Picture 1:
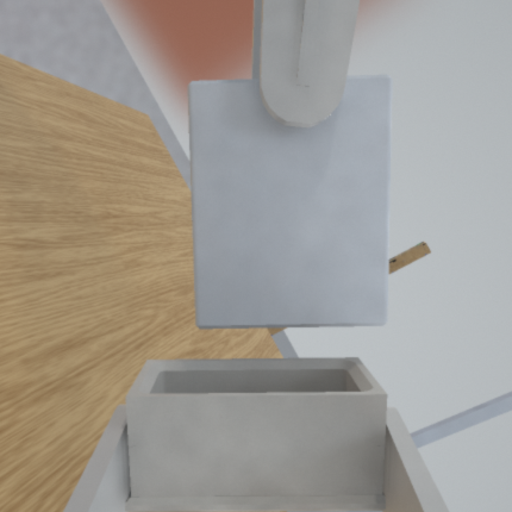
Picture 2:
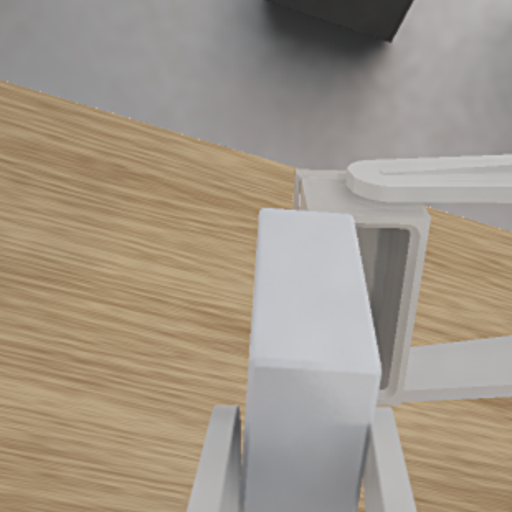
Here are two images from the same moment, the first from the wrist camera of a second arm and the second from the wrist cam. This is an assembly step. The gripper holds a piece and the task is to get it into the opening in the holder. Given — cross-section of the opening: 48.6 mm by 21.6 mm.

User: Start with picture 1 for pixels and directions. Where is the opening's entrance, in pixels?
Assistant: (254,375)

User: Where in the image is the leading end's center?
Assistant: (288,321)

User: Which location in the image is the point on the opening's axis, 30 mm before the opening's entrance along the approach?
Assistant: (253,249)

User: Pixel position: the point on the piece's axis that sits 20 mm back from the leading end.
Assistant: (288,246)

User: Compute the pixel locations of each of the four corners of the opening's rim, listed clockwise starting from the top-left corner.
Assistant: (159,363), (346,361), (365,388), (146,390)

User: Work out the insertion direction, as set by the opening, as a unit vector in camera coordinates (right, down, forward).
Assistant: [0.01, 0.98, 0.21]

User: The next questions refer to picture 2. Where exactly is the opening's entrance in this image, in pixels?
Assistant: (358,317)

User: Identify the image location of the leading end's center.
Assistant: (297,302)

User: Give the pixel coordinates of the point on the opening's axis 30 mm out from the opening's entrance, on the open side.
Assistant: (377,387)

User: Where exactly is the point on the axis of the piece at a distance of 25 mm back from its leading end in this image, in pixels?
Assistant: (299,363)

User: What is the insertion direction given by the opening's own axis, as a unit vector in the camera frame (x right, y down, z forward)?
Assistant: [-0.07, -0.50, 0.86]

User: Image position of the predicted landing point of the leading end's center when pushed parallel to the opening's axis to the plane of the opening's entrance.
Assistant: (294,283)

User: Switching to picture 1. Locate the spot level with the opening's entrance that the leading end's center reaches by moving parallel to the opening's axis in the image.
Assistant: (288,355)

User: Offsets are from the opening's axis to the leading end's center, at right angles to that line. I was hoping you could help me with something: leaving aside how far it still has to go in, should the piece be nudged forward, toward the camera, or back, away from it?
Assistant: forward

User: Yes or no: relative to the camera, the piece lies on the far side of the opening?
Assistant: Yes

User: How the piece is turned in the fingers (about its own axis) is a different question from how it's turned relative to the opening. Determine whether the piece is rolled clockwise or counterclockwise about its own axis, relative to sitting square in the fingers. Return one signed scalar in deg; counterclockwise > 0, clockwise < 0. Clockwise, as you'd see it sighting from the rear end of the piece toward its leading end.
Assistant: -4.9

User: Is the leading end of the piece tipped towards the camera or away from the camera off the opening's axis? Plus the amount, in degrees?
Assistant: 3.3 degrees towards

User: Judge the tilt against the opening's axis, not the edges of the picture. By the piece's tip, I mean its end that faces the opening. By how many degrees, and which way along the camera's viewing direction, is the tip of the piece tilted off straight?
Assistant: 3.3° toward the camera

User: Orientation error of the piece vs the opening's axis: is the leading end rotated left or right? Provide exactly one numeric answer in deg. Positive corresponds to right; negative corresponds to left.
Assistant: 0.8
